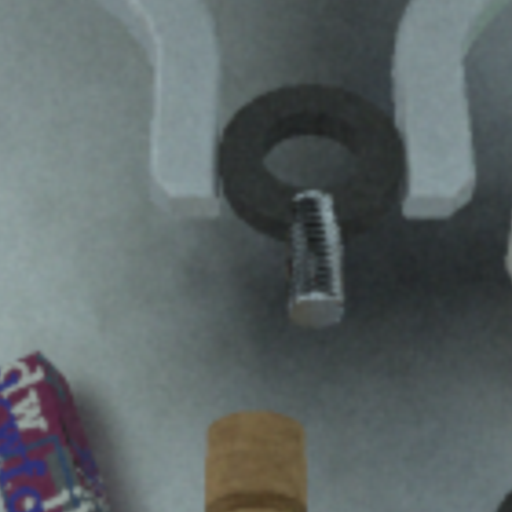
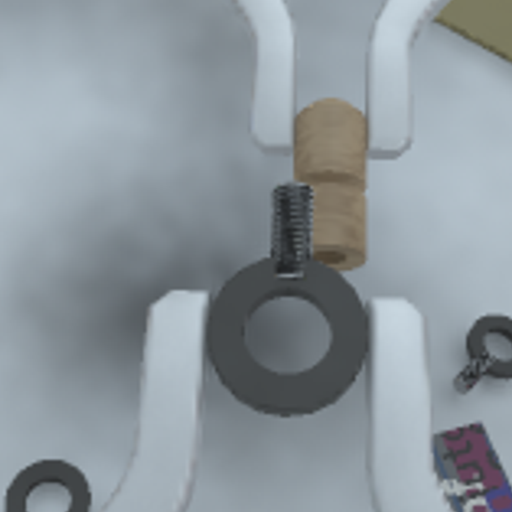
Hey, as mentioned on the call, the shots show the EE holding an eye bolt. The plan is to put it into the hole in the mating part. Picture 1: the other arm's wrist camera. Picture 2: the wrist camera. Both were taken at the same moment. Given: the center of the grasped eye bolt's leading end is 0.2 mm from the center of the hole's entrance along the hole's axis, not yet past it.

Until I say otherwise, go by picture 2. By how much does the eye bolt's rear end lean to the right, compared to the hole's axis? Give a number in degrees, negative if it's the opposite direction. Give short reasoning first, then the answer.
Tip at x=293, y=190
20 mm back along its center line: x=287, y=357
If it were straight, that would be at x=287, y=357
The difference has a component of 0.0 px to the left
At about 9.31 px/mm, that's 0.0 / 9.31 = 0.0 mm
Its rear end leans asin(0.0 / 20) = 0° that way
Answer: 0
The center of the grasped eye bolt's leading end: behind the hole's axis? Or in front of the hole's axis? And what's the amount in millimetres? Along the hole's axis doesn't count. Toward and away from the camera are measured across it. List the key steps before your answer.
Picture 2: tip at x=293, y=190, hole at x=328, y=258
Picture 1: tip at x=315, y=313, hole at x=255, y=436
Let g be the gap along the axis, d the offset away from picture 2's camera, and s the offset to the right in picture 2
s ≈ -4.7 mm
In picture 2 it looks -7.9 mm out along the axis: 0.93 g + 0.37 d + 0.01 s = -7.9
In picture 1 it looks 10.7 mm out along the axis: 0.87 g - 0.49 d + 0.01 s = 10.7
Solving: g = 0.2 mm, d = -21.6 mm
Answer: in front, 21.6 mm
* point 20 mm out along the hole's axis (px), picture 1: x=255, y=284
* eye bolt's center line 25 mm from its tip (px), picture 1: x=309, y=102
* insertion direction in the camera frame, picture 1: [0.00, 0.91, -0.42]
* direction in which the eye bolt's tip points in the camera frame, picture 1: [0.00, 0.91, -0.42]
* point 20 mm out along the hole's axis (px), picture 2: x=325, y=402
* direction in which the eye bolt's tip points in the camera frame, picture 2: [0.03, -0.91, 0.40]
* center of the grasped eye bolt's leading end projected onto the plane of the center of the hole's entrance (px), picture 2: x=293, y=188
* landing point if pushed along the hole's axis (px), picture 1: x=315, y=314
